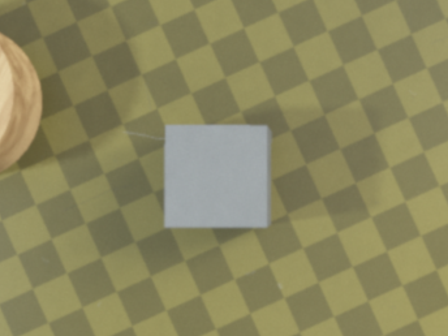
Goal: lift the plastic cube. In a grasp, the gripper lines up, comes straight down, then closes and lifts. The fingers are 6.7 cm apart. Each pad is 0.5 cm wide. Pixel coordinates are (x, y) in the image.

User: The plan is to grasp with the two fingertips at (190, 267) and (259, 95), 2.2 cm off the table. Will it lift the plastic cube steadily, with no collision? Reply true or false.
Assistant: true
